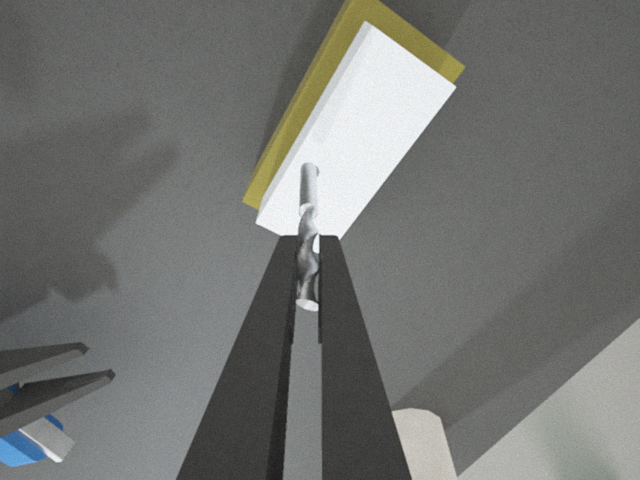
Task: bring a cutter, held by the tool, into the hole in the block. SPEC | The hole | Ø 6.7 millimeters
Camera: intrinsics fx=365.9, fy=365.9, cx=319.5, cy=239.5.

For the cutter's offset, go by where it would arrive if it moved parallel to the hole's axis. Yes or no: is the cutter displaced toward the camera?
Yes
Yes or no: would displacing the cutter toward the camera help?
No
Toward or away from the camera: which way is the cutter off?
Toward the camera
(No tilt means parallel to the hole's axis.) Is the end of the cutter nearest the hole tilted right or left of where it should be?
left
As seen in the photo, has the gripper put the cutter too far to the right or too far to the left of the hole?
It has put it too far to the left.
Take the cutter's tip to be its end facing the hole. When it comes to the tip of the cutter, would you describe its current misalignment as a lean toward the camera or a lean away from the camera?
Toward
